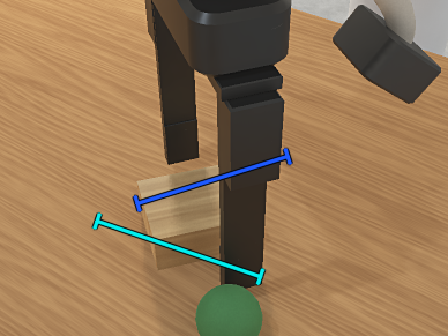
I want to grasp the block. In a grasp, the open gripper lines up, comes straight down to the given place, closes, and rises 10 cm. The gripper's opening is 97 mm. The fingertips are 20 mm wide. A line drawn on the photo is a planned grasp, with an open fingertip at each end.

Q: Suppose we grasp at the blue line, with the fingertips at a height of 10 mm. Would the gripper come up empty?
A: Yes
